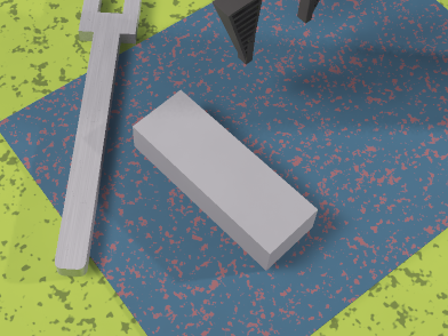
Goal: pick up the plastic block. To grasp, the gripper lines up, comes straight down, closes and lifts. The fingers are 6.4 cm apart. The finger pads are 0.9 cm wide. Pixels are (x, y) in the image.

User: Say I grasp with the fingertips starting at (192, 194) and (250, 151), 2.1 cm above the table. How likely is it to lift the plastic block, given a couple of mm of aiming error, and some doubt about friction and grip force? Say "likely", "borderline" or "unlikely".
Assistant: likely
